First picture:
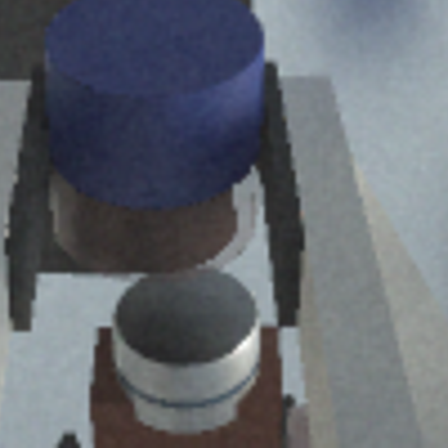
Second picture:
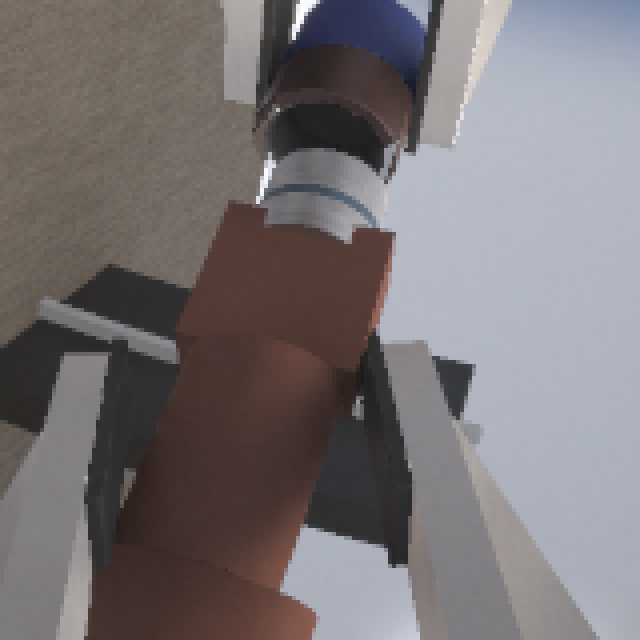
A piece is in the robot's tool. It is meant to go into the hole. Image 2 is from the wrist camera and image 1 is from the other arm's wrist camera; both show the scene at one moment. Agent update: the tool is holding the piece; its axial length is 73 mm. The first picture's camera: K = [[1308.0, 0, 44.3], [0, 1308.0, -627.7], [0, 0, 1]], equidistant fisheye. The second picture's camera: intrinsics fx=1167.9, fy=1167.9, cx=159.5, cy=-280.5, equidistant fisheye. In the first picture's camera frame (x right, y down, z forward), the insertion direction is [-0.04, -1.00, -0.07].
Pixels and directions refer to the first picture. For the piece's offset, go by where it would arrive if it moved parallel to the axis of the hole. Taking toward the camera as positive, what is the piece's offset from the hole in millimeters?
3.7 mm
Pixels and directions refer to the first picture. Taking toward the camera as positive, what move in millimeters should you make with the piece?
-3.7 mm
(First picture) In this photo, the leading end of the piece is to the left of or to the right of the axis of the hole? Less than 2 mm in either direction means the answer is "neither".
Right
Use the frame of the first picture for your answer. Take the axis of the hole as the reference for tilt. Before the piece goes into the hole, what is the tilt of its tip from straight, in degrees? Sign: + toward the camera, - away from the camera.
+6°
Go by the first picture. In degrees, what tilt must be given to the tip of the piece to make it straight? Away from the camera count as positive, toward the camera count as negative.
+6°
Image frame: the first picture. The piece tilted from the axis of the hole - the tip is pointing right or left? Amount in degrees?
Left, 2 degrees
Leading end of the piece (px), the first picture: (186, 314)
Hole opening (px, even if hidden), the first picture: (154, 220)
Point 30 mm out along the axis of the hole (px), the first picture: (153, 401)
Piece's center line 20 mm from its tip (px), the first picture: (187, 415)
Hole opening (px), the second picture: (324, 148)
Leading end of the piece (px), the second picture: (329, 187)
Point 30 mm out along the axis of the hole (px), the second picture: (256, 309)
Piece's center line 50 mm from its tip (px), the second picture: (205, 536)
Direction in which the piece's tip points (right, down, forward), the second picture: [0.34, -0.45, 0.83]
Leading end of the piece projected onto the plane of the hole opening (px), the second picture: (350, 133)
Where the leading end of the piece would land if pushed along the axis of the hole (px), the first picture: (187, 243)
